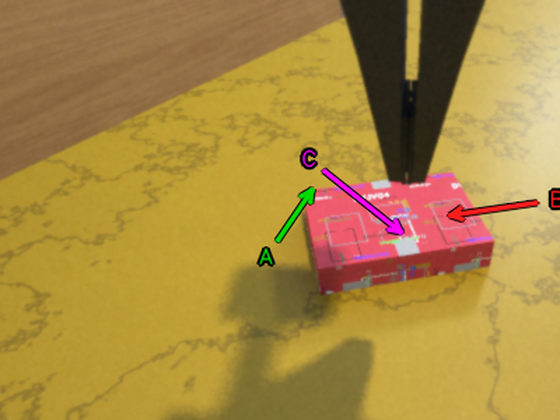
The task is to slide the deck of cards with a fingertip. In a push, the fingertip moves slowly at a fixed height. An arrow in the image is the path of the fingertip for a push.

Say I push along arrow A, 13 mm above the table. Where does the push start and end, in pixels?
From [277, 240] to [312, 190]

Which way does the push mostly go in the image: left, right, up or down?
up

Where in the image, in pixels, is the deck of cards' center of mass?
[392, 227]

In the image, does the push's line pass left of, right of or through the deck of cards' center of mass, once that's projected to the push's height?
Left of it

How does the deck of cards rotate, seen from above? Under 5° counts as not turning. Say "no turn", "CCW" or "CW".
CW
